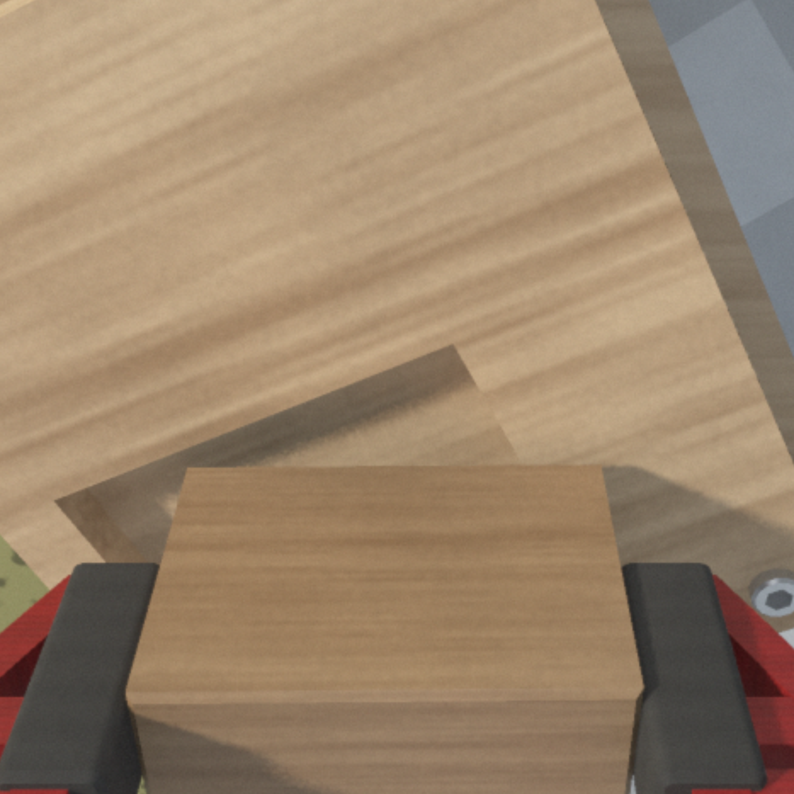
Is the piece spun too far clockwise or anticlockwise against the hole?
clockwise
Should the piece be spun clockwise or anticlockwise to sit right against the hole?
anticlockwise
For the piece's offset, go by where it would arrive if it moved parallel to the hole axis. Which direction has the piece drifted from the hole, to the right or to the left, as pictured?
It has drifted to the right.
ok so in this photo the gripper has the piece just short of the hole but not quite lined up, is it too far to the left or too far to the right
too far to the right
